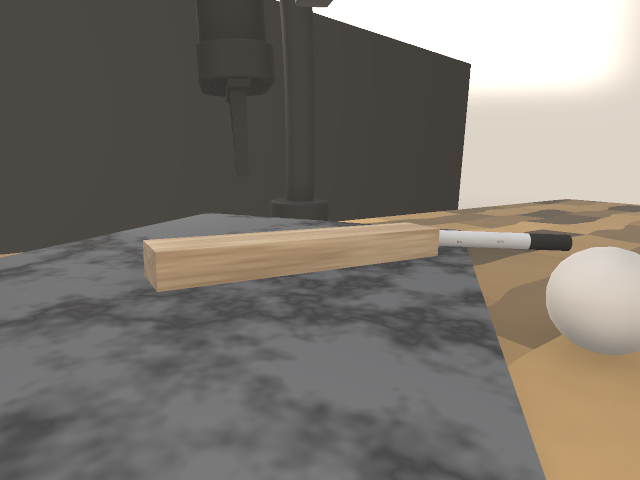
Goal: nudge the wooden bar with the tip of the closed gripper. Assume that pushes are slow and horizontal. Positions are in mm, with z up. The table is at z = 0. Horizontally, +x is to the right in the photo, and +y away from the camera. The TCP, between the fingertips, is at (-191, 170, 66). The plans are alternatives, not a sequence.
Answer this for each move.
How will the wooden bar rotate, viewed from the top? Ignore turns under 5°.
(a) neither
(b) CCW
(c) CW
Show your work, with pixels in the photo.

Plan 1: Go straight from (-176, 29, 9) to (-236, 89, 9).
Center of mass: (311, 249)
Path: (226, 284) to (160, 258)
Looking along the push, its line passes 98 mm left of the center of mass.
Pushing on the left turns it clockwise.
Answer: c

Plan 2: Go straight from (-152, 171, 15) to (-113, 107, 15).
Center of mass: (311, 249)
Path: (286, 234) to (331, 250)
Looking along the push, its line passes 6 mm left of the center of mass.
Pushing on the left turns it clockwise.
Answer: c

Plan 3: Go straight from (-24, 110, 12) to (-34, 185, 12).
Center of mass: (311, 249)
Path: (446, 256) to (413, 238)
Looking along the push, its line passes 102 mm right of the center of mass.
Pushing on the right turns it counterclockwise.
Answer: b

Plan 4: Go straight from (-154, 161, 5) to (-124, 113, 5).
Center of mass: (311, 249)
Path: (283, 247) to (317, 260)
The line of the push goes through the center of mass.
That leaves almost no lever to turn it.
Answer: a
